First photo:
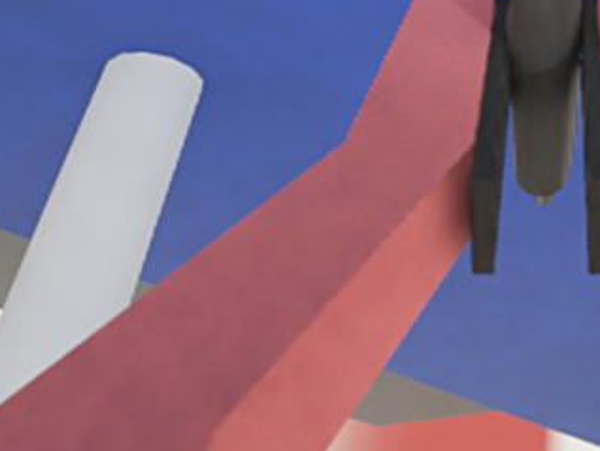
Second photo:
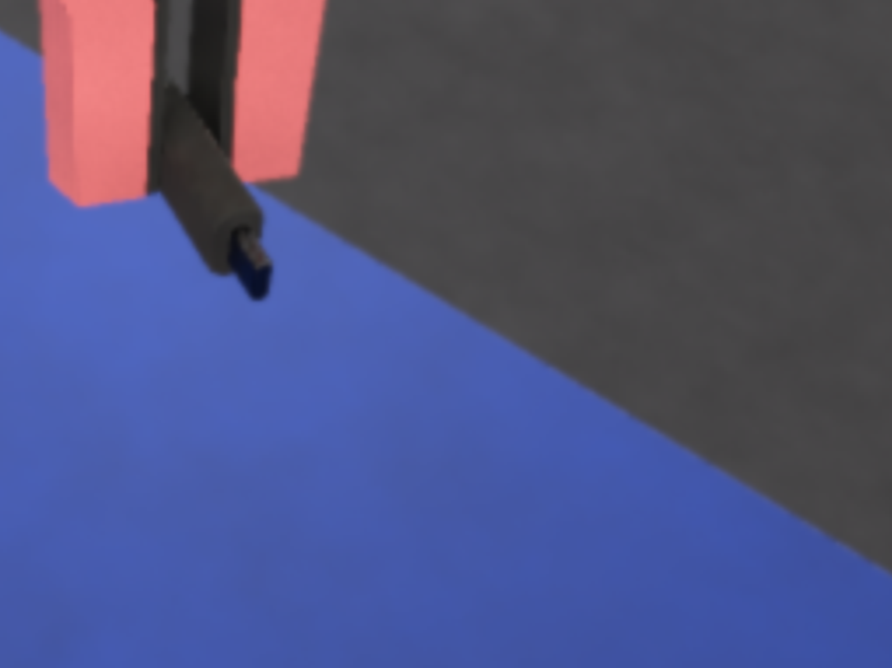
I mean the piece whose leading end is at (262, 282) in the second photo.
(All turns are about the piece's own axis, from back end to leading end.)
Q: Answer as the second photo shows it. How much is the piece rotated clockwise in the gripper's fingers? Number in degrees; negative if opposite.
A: -9.8
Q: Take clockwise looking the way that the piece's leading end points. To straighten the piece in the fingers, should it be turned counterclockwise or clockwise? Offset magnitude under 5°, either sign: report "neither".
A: Counterclockwise
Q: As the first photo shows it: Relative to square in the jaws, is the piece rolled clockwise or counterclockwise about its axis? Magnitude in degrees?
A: Clockwise, 9.8°
